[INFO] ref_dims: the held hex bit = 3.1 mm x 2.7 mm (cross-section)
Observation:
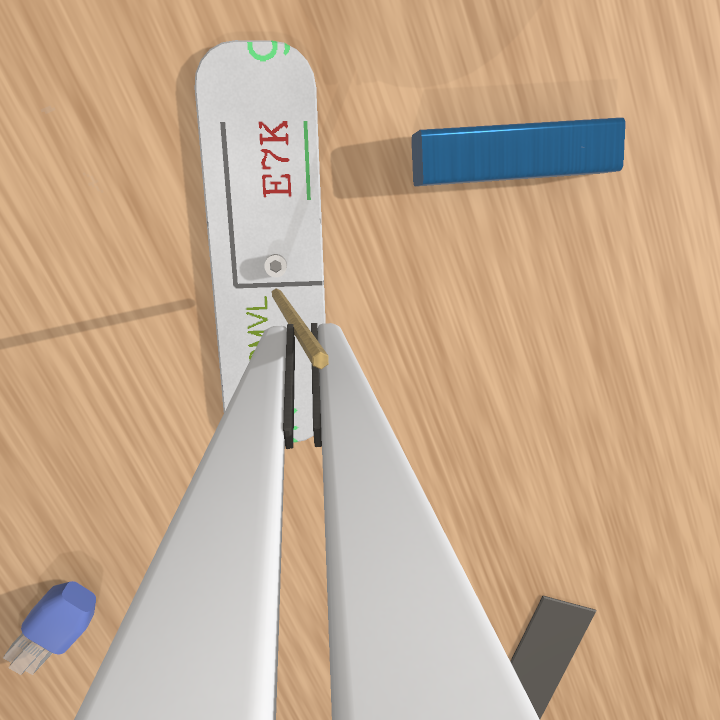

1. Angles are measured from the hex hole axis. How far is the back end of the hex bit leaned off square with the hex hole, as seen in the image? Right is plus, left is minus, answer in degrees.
8°
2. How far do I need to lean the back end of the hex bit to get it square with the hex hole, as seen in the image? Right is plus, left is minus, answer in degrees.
-8°
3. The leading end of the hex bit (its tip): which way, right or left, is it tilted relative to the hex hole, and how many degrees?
Left, 8°
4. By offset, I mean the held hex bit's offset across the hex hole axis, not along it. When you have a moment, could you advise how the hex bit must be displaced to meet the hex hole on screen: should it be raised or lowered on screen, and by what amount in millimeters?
Raised, 7 mm
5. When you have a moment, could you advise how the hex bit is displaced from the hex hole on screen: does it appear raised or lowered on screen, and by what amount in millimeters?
Lowered, 7 mm
